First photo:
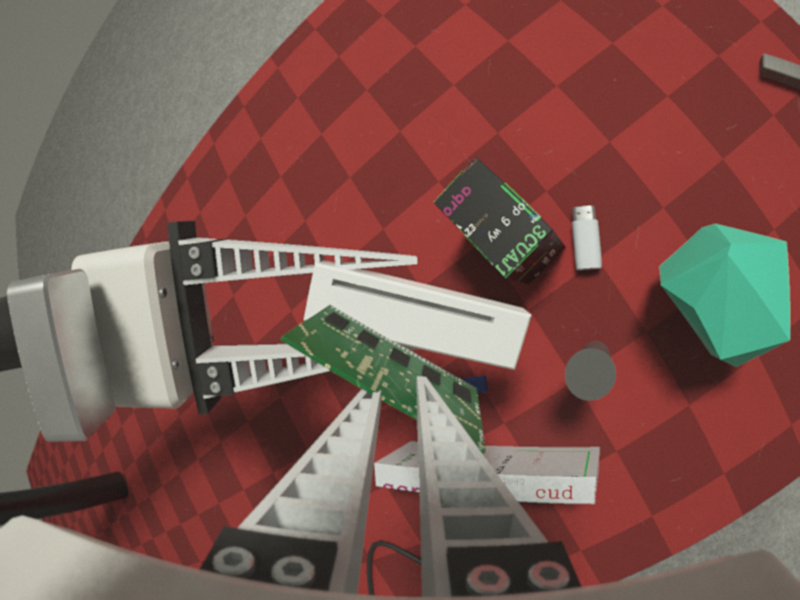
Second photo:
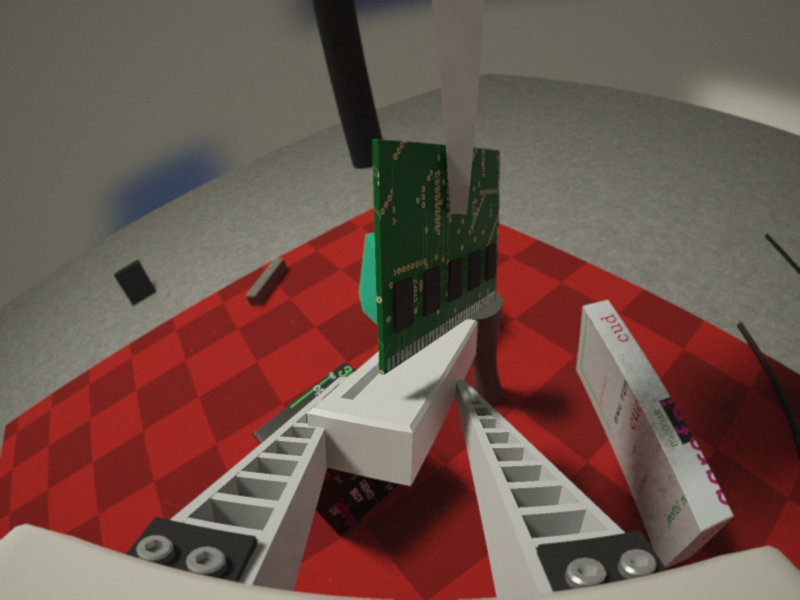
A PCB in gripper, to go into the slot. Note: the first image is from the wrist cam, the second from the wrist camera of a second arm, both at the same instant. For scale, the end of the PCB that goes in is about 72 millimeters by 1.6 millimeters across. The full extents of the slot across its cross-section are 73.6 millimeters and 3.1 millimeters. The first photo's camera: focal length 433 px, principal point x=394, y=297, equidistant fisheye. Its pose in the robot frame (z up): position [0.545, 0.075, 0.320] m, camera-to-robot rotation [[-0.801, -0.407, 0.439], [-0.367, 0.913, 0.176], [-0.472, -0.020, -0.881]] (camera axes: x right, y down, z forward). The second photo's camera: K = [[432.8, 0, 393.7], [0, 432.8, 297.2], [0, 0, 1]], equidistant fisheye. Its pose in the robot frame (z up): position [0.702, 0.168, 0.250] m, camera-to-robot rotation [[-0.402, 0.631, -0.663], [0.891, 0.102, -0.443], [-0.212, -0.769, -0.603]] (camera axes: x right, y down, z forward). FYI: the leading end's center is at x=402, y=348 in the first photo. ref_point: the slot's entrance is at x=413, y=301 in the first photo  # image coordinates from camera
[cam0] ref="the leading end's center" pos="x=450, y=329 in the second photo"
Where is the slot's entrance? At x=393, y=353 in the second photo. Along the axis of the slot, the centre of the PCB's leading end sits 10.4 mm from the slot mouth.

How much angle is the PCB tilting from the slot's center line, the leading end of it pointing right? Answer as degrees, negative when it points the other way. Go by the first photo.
5
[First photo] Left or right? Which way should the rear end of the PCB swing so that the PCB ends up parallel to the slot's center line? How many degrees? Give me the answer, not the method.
right, 5°
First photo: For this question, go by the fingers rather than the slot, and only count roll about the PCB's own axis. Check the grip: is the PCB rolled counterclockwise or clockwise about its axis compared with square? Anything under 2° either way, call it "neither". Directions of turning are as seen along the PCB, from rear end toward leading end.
clockwise
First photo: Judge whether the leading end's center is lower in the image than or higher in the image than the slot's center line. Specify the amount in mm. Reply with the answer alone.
lower, 18.0 mm
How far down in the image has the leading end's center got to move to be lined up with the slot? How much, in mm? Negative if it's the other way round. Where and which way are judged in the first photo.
-18.0
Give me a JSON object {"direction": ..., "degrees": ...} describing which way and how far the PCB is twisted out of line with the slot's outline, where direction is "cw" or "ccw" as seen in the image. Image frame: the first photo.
{"direction": "cw", "degrees": 16}
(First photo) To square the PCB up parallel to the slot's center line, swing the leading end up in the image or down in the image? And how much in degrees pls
up, 1°
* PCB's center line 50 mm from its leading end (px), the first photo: x=385, y=392
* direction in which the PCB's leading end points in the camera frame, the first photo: [0.12, -0.16, 0.98]
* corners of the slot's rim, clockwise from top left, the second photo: x=341, y=397, x=419, y=324, x=426, y=325, x=352, y=399
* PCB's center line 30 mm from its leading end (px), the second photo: x=452, y=232
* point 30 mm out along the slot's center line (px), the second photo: x=394, y=262
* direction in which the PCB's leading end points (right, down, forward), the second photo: [0.02, 0.95, 0.30]
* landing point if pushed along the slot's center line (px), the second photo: x=448, y=360
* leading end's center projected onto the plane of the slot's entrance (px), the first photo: x=402, y=341
